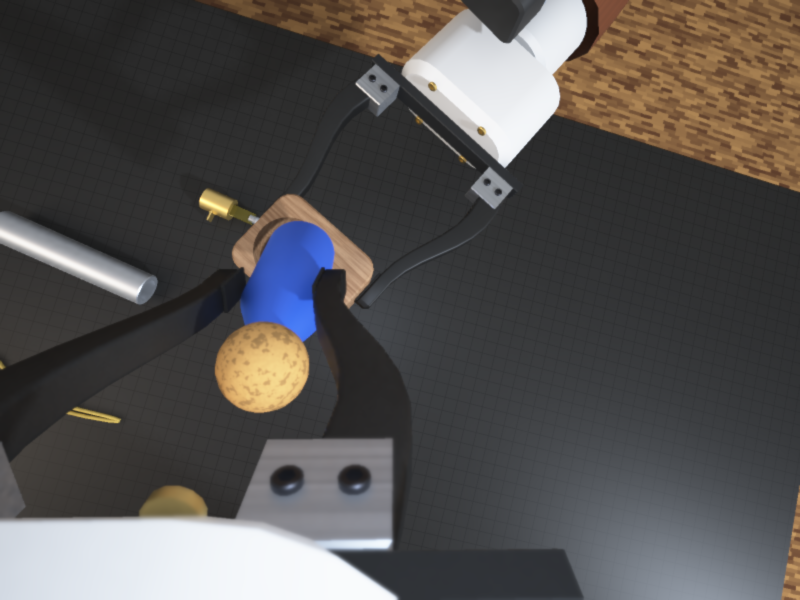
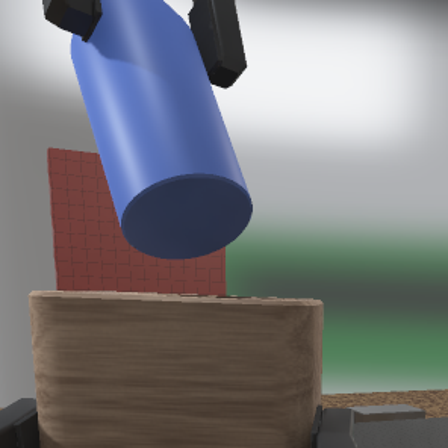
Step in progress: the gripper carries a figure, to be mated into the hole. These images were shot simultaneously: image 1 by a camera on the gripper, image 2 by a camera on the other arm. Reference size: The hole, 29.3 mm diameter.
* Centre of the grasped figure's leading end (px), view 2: [189, 221]
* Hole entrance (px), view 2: [231, 297]
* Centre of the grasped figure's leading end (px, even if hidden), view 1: [301, 251]
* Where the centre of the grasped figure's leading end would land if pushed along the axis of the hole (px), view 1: [305, 257]
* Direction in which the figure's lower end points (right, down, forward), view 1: [-0.05, -0.51, 0.86]
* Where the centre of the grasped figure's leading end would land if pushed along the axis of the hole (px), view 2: [191, 295]
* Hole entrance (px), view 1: [288, 250]
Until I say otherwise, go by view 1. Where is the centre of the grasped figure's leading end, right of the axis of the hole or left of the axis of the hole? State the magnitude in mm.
8 mm right
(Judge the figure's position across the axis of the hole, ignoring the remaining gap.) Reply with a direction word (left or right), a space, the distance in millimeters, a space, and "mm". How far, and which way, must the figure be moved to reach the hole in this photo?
left 8 mm
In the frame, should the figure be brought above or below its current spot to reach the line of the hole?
Above
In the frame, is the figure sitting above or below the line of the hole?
Below
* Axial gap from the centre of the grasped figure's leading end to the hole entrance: 14 mm
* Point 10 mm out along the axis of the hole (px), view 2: [230, 247]
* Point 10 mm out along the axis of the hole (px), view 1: [284, 246]
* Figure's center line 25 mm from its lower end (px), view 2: [157, 121]
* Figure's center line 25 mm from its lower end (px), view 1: [291, 281]
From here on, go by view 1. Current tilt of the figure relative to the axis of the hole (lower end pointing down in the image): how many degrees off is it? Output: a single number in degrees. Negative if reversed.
-34.7
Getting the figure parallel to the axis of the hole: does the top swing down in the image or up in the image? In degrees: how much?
34.7 degrees up
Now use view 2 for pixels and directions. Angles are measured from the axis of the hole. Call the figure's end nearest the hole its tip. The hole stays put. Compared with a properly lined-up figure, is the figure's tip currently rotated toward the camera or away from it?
The tip is rotated 31.9° toward the camera.
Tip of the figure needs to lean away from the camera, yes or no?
Yes
